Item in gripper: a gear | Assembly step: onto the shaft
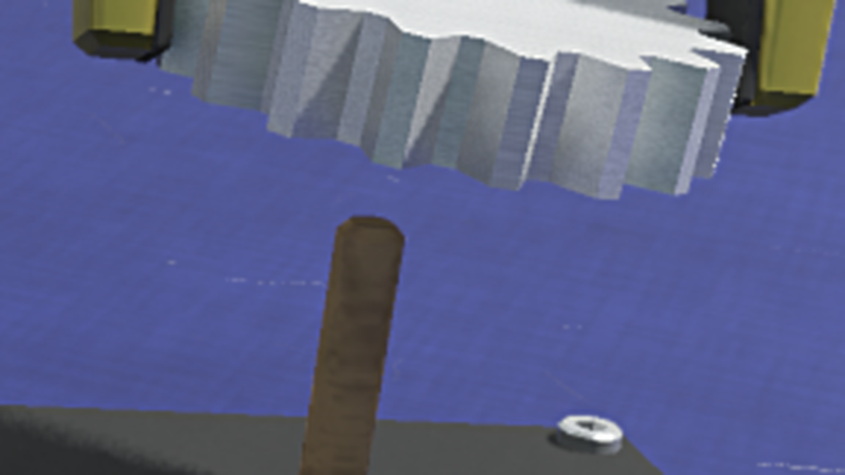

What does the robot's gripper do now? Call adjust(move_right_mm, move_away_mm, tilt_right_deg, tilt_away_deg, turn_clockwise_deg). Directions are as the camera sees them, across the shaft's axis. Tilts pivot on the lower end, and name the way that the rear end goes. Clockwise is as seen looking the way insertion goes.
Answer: adjust(-3.8, -0.9, -4, -1, 0)

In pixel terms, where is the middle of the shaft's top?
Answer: (372, 221)

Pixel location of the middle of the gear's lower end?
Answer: (432, 108)

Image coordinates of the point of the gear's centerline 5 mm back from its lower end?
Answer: (445, 55)

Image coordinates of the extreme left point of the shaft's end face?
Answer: (349, 218)

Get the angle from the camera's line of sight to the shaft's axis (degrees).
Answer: 75.3 deg

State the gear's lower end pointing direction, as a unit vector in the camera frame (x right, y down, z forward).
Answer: [-0.18, 0.90, 0.41]

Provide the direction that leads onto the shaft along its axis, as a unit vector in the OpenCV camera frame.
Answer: [-0.11, 0.91, 0.41]

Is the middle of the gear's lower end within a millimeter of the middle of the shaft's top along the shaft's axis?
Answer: no

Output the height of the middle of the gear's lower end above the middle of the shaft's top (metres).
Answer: 0.0111 m

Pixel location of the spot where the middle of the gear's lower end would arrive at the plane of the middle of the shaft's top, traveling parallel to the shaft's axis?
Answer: (413, 225)

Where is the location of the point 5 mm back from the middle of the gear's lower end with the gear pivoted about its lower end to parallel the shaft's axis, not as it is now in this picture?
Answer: (441, 54)
